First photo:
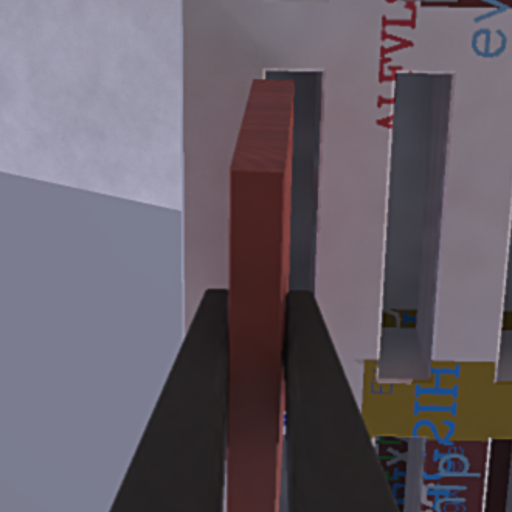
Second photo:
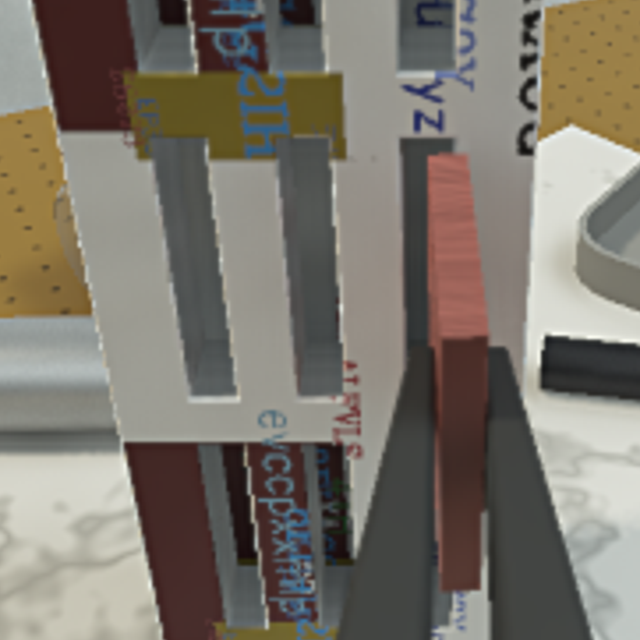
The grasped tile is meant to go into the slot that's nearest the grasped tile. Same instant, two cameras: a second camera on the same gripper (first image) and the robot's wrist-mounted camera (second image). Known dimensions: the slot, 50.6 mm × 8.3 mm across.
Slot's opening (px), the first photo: [289, 232]
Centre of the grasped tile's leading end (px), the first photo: [270, 234]
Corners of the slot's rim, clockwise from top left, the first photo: [265, 71], [322, 72], [311, 378], [260, 377]
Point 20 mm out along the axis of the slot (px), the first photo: [292, 290]
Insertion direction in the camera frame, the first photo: [0.02, -0.30, 0.95]
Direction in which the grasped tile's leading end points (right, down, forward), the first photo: [0.06, -0.26, 0.96]
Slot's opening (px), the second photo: [428, 279]
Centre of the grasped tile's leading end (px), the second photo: [447, 283]
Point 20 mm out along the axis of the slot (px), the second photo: [427, 353]
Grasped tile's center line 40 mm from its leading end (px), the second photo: [461, 457]
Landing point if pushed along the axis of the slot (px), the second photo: [447, 279]
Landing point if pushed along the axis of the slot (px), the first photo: [270, 231]
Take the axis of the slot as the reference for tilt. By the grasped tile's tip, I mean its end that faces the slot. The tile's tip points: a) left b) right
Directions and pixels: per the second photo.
a
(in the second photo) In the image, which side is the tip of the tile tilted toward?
Left
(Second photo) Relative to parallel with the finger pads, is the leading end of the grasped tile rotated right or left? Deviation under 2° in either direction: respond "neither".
Left
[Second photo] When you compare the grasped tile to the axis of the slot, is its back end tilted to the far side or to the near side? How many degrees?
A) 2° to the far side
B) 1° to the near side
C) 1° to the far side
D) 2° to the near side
A
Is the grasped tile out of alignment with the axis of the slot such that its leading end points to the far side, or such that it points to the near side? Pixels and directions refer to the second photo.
Near side
